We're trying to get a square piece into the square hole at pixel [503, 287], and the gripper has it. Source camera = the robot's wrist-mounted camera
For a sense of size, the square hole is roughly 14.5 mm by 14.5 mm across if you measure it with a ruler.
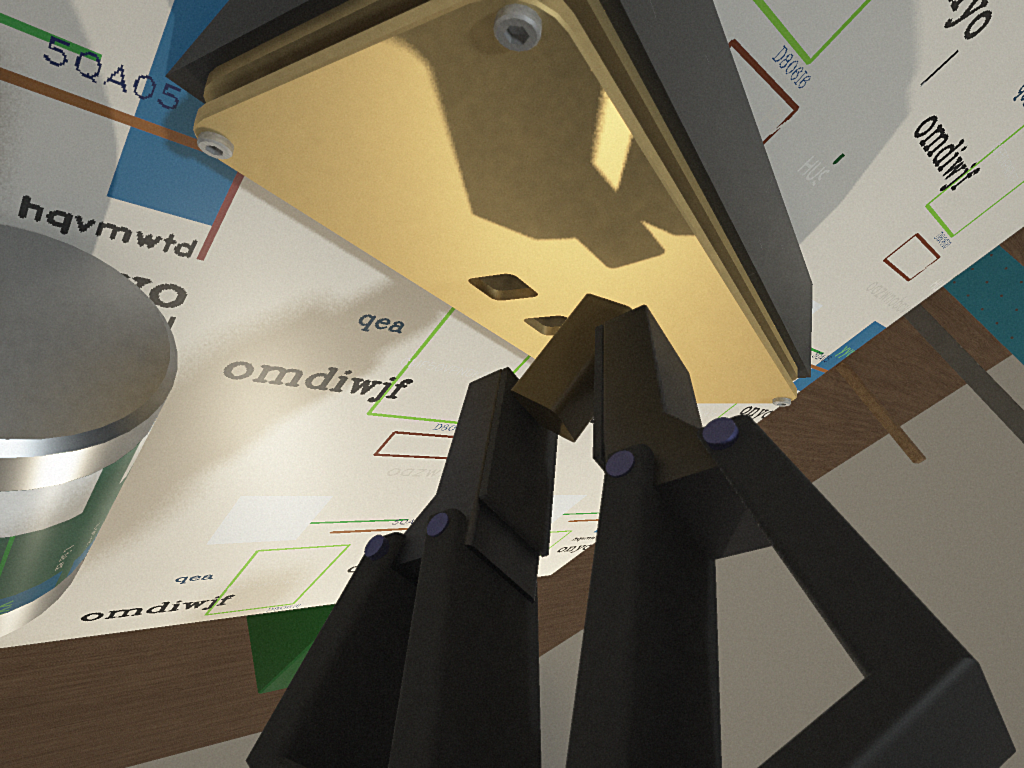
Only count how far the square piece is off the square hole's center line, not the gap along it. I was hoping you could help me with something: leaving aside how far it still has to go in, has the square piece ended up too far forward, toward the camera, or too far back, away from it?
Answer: forward
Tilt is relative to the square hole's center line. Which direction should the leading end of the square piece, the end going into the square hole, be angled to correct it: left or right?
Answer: left
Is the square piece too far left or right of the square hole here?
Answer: right
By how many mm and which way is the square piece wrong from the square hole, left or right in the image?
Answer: 28 mm right
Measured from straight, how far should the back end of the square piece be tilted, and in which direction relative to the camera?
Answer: 4°, away from the camera
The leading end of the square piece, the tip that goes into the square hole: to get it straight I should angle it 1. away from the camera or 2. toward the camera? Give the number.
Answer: 2
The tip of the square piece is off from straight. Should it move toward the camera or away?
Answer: toward
